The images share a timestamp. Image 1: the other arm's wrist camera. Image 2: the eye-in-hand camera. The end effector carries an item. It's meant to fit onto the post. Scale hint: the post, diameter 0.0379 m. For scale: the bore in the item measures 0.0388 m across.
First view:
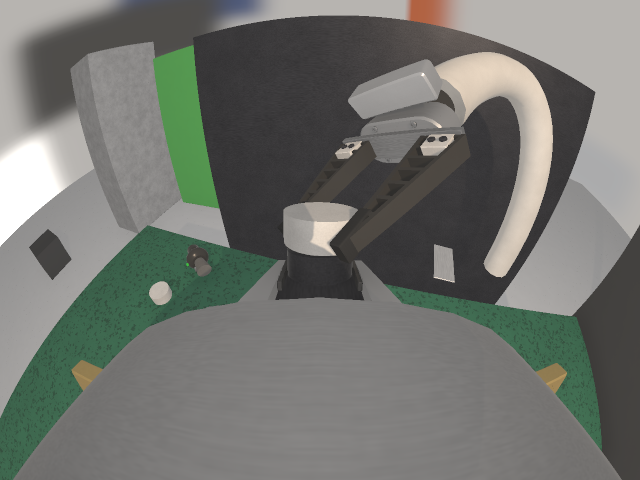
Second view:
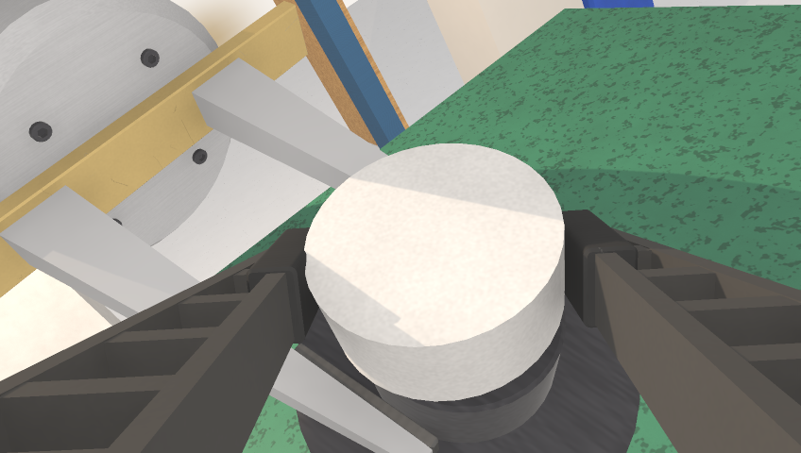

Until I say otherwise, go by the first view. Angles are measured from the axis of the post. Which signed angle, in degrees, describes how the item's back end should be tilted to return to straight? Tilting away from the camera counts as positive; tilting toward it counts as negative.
+7.6°
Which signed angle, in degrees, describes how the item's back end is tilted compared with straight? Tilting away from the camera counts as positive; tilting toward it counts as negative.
-7.6°
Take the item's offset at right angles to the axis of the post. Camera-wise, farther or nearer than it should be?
Nearer
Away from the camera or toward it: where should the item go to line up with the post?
Away from it
